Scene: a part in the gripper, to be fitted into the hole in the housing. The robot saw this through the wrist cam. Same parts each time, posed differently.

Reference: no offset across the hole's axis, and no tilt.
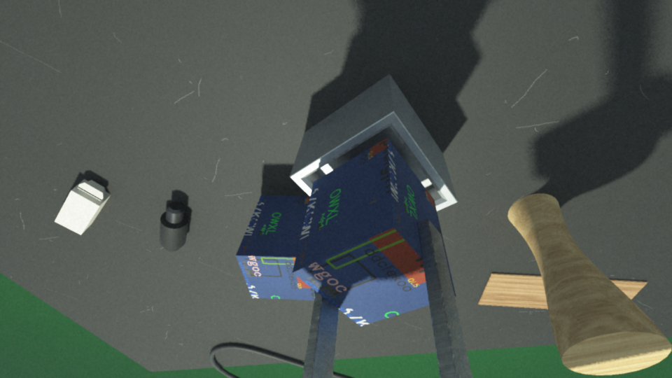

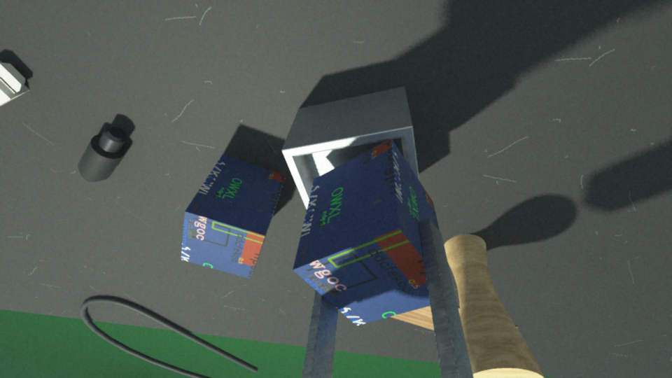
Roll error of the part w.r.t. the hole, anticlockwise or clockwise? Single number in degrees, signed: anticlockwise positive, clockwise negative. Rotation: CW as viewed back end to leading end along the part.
20
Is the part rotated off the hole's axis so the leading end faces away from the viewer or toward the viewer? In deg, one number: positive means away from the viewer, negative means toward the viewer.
0
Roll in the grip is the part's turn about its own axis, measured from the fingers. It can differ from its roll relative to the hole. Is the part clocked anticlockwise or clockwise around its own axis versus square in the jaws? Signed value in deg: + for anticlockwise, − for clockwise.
-3
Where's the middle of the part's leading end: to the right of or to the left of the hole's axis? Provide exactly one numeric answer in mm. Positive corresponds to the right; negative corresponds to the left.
8
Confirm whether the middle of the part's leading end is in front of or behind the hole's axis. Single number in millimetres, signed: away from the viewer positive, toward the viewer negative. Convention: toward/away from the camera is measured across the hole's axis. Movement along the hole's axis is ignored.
0
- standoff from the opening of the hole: 0 mm

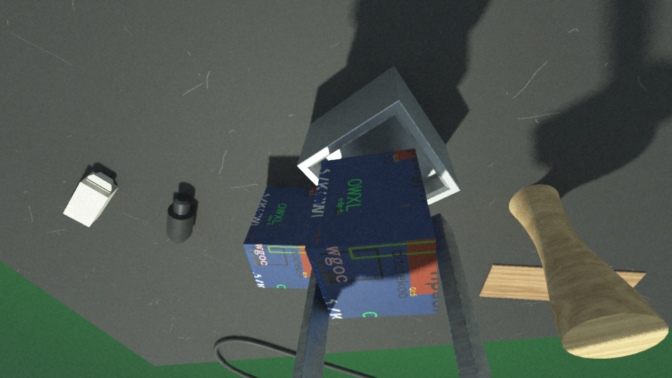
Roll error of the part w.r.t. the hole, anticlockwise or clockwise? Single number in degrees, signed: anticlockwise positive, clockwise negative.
-26
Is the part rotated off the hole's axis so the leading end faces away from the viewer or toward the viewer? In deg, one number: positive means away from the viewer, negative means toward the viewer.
1
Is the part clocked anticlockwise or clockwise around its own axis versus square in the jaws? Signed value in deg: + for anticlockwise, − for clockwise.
-26
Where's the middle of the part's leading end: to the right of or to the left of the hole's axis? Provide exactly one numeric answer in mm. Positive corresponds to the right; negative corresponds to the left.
-3
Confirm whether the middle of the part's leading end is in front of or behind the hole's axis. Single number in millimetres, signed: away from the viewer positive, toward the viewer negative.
2
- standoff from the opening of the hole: 8 mm

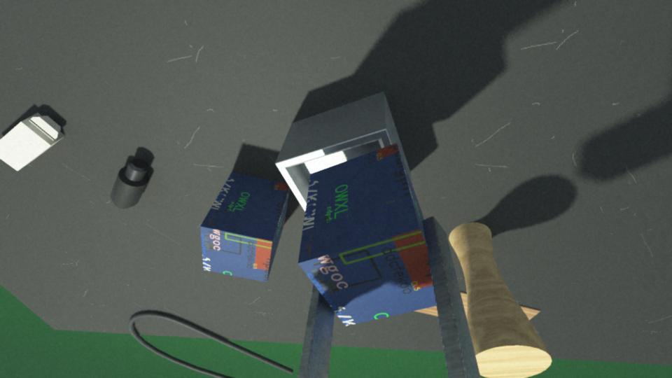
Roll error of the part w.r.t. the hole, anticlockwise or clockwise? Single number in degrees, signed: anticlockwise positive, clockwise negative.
1
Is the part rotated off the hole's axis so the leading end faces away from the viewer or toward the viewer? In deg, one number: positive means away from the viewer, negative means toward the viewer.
2
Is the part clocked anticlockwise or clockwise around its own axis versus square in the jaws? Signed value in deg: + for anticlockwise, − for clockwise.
-15
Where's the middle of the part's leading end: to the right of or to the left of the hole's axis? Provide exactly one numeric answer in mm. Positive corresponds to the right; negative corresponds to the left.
10
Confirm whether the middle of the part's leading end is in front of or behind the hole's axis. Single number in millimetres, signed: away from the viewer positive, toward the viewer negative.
-9
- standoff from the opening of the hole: 11 mm

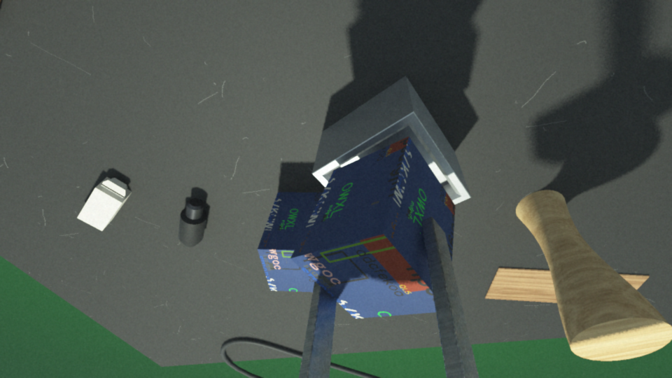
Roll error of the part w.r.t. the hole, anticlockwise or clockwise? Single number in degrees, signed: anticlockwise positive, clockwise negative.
0
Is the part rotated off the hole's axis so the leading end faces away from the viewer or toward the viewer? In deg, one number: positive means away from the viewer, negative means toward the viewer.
-2
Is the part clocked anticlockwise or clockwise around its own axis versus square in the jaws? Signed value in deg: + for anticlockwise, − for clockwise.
0
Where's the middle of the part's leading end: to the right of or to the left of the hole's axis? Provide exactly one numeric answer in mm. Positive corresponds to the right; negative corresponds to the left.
0
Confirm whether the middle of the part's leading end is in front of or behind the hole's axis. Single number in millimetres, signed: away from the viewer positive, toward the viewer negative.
-7
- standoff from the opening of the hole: 10 mm

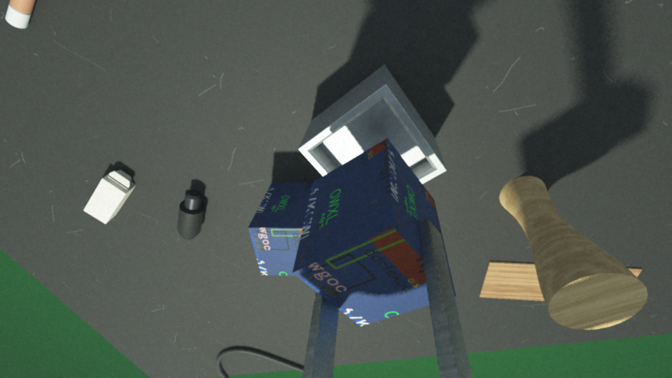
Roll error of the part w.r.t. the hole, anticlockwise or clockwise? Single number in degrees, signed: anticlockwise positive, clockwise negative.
-1
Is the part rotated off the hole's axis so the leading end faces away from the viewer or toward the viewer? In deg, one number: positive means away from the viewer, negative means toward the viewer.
-6
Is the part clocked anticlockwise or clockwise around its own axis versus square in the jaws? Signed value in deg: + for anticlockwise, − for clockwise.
0
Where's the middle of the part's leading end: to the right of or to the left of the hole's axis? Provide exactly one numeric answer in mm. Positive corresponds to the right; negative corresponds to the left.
1
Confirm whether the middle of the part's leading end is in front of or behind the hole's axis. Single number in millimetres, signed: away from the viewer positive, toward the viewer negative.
3
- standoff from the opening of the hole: 27 mm

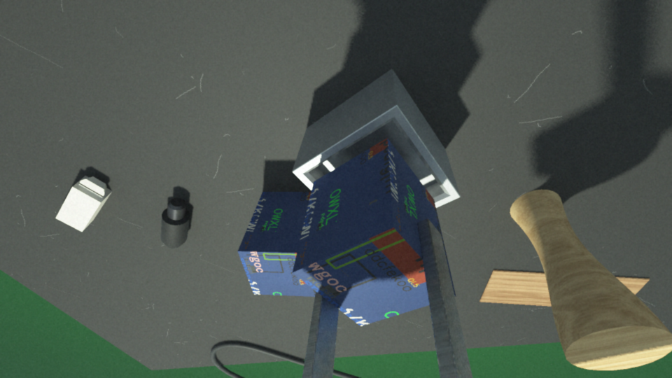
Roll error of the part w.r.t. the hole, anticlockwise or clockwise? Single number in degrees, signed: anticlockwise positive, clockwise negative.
0
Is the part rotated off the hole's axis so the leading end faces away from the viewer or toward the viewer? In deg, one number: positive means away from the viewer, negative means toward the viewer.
0
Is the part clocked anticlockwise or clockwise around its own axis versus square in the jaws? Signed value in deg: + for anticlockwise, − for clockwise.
0
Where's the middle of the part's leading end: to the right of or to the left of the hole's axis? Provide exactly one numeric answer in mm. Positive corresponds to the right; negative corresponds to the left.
-1
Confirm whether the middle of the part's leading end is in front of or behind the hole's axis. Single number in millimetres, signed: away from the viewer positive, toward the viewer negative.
2
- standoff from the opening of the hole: 2 mm

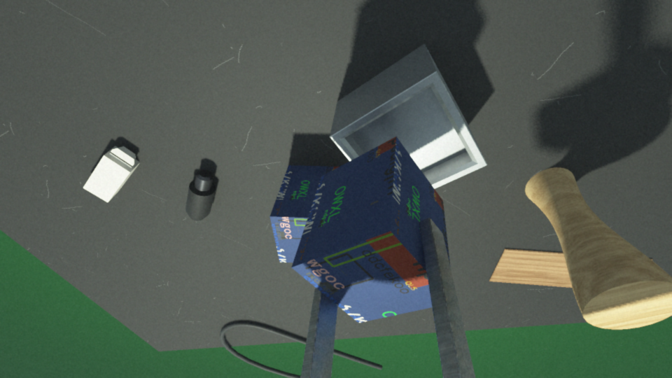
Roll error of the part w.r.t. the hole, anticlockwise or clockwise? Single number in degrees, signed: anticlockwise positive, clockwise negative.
2
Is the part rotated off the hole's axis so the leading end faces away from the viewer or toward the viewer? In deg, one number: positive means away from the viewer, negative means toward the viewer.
-1
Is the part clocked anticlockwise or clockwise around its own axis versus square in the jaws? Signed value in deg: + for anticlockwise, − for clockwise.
0
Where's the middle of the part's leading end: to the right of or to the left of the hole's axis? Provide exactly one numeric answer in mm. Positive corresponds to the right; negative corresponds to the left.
-15
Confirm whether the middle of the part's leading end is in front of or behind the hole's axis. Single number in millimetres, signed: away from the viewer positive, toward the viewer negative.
5
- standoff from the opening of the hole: 22 mm
